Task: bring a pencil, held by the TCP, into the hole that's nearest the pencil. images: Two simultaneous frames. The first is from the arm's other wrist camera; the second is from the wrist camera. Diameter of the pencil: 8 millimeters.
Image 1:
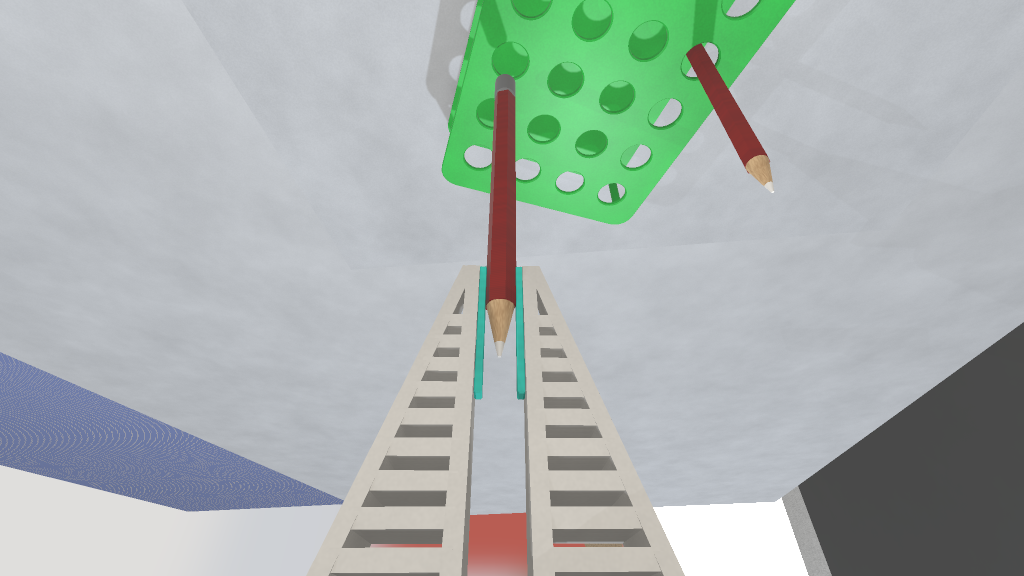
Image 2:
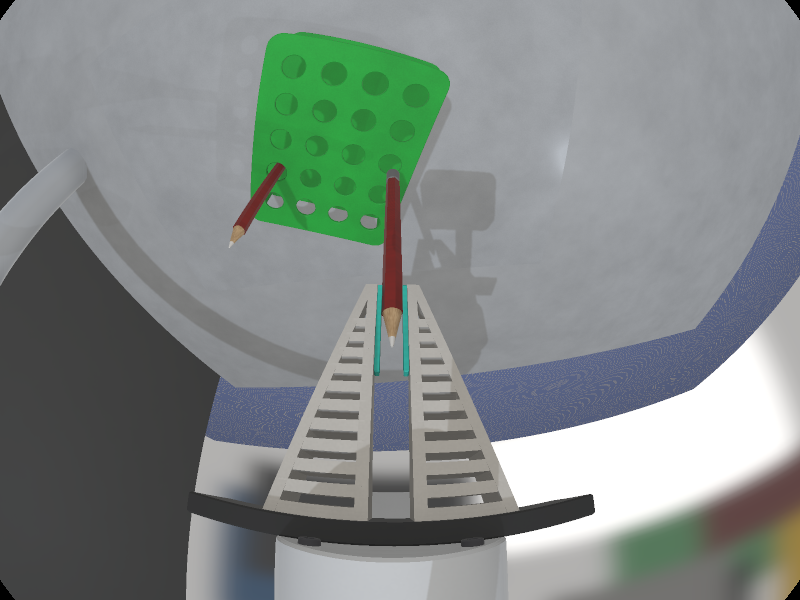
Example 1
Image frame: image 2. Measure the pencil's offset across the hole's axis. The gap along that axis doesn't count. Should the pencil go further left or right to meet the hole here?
left
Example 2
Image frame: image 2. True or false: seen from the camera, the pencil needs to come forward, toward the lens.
False
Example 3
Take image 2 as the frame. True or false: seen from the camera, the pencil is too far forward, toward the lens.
True
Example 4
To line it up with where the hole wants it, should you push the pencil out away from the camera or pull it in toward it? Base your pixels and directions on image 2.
Push out
